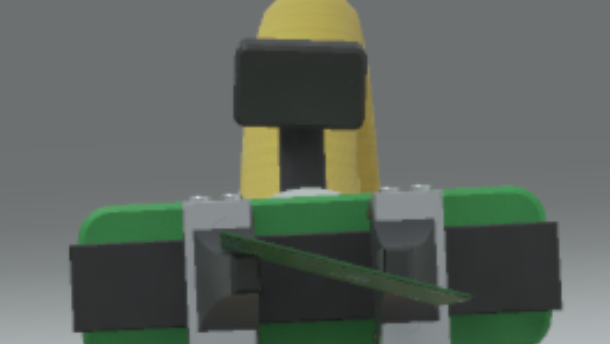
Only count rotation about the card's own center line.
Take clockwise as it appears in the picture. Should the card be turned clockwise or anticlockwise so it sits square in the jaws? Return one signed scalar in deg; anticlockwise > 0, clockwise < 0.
17.4
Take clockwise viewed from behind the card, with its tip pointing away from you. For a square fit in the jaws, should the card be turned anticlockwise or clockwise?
clockwise
